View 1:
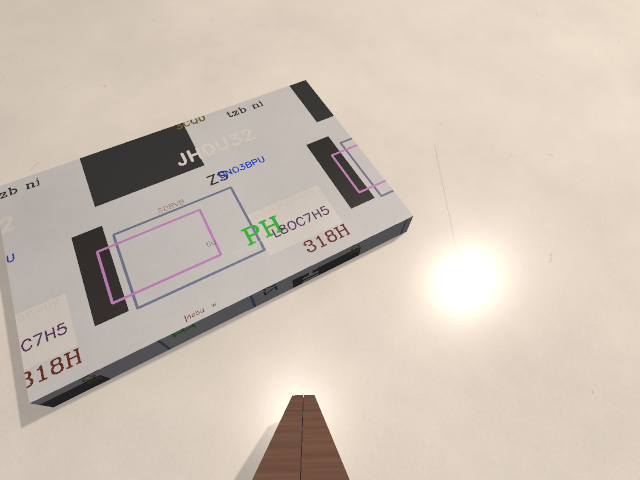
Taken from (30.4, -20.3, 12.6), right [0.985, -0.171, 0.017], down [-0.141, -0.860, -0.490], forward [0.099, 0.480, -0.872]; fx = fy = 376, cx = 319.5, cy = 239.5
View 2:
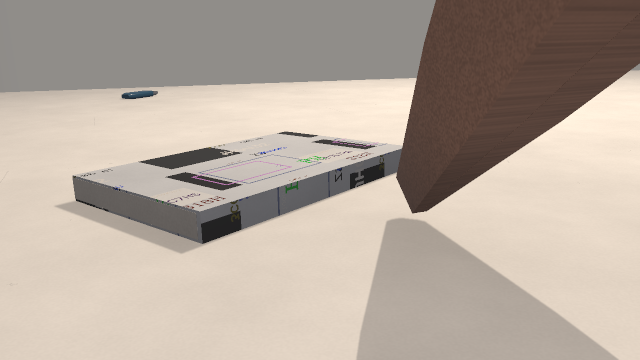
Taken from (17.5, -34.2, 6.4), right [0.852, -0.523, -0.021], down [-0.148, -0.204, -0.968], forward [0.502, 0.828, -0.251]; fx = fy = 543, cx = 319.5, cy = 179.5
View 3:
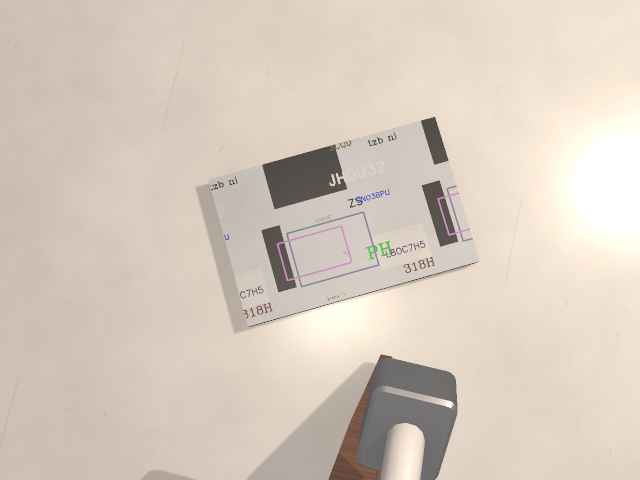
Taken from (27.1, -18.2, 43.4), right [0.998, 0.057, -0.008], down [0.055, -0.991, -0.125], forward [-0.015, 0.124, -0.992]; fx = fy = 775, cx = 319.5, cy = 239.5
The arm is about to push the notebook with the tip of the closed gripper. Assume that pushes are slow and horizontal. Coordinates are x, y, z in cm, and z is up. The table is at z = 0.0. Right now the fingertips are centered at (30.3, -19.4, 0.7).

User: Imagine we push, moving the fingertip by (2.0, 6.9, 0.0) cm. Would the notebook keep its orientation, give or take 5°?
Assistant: No
